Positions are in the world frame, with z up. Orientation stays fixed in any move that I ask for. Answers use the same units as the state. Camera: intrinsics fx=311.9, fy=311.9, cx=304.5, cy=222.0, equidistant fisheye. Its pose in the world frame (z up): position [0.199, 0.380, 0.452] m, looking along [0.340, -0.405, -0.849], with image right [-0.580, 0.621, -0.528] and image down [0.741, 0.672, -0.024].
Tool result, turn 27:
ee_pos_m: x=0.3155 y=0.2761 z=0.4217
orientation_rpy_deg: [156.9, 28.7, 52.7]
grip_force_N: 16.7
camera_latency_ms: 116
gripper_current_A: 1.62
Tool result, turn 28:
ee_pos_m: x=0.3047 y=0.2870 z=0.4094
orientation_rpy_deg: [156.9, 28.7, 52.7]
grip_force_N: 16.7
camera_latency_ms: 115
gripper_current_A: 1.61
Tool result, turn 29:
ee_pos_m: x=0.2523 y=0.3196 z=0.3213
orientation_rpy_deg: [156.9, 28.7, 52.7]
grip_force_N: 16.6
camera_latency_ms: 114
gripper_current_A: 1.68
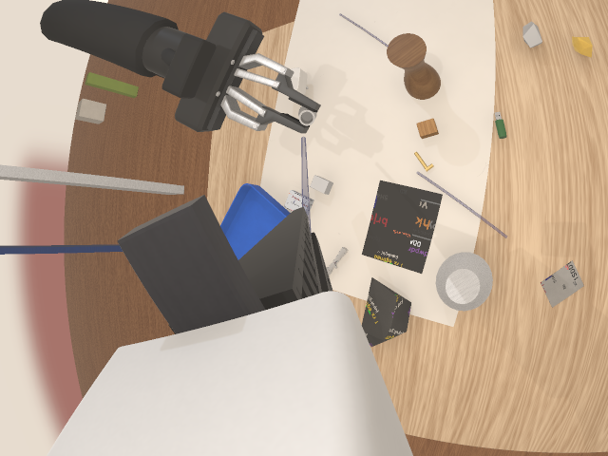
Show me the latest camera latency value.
114 ms

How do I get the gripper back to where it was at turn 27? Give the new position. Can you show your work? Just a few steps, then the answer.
Now at x=0.2523 y=0.3196 z=0.3213
Move by x=0.0632 y=-0.0435 z=0.1004
x: 0.2523 + 0.0632 = 0.3155
y: 0.3196 - 0.0435 = 0.2761
z: 0.3213 + 0.1004 = 0.4217
Answer: x=0.3155 y=0.2761 z=0.4217

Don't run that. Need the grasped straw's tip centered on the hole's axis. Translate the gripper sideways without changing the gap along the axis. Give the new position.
x=0.2359 y=0.3133 z=0.3264
